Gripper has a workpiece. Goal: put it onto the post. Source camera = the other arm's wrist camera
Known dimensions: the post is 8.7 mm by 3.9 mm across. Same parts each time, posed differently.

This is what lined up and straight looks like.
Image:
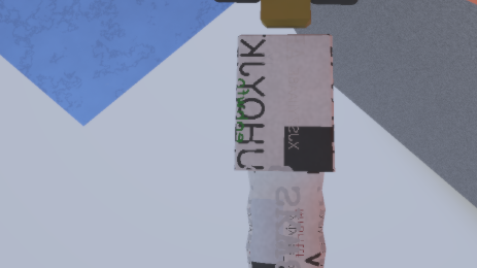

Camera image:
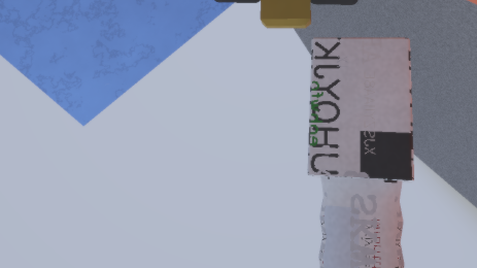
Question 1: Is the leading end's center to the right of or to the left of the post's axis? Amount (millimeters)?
12.7 mm right
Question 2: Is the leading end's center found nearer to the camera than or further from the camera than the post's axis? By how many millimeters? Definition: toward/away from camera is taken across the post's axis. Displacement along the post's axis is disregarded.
0.4 mm nearer
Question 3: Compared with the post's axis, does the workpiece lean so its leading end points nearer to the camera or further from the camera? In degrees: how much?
3.8° further
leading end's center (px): [361, 45]
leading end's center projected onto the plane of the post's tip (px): [360, 25]

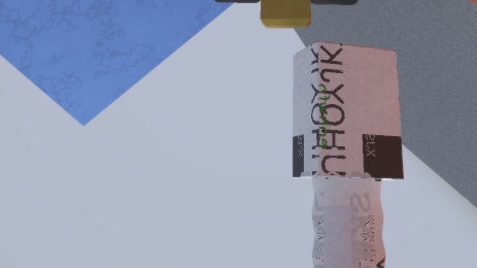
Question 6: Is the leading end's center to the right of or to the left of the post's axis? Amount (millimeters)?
10.0 mm right
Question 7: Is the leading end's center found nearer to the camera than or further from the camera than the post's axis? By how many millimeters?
4.6 mm further
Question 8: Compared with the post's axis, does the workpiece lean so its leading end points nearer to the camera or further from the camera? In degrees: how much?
3.6° further
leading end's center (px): [343, 52]
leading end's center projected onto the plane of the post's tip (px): [342, 32]

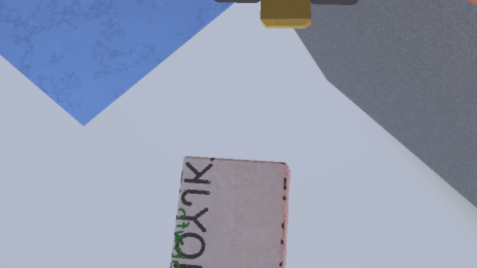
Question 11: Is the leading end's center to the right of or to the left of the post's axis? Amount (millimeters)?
7.4 mm left
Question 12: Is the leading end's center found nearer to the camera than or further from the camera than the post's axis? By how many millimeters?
3.5 mm nearer
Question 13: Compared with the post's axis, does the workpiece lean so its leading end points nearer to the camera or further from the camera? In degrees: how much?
5.7° further
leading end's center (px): [239, 162]
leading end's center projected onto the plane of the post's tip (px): [242, 21]

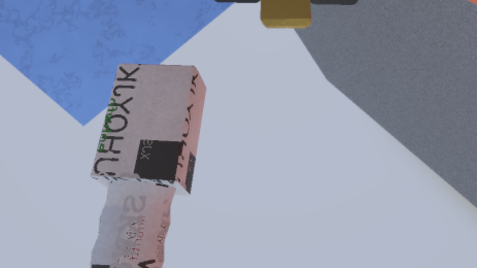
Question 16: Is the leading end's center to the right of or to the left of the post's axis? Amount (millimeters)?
22.3 mm left
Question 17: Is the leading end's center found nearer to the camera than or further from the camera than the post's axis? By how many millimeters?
17.5 mm further
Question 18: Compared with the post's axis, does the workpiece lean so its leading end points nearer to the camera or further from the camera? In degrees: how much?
15.1° further
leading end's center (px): [164, 75]
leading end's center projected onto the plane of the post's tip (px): [166, 43]

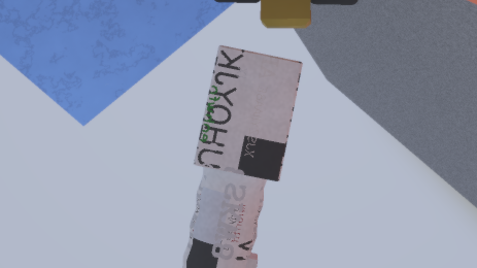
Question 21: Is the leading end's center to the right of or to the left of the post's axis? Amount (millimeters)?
4.7 mm left
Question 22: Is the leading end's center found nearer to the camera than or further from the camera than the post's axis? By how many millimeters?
9.1 mm further
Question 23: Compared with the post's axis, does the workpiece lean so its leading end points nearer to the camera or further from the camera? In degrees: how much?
10.3° nearer
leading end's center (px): [259, 53]
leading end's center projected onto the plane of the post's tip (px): [260, 38]

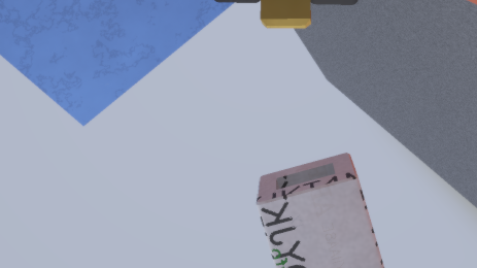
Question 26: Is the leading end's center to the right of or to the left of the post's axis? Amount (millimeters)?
3.0 mm right
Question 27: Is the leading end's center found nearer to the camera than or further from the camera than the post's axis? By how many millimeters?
3.1 mm nearer
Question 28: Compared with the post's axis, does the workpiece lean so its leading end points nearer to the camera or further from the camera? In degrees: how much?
20.1° nearer
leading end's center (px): [305, 176]
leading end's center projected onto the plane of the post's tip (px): [303, 22]

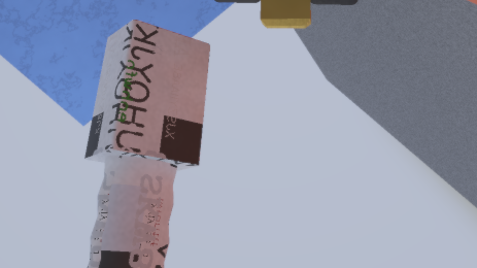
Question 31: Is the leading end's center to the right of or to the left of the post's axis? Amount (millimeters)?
22.2 mm left
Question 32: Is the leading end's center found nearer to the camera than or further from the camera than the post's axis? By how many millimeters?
5.5 mm further
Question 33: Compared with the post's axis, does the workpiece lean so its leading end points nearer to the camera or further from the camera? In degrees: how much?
11.3° further
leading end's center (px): [159, 40]
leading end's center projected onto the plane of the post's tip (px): [160, 30]
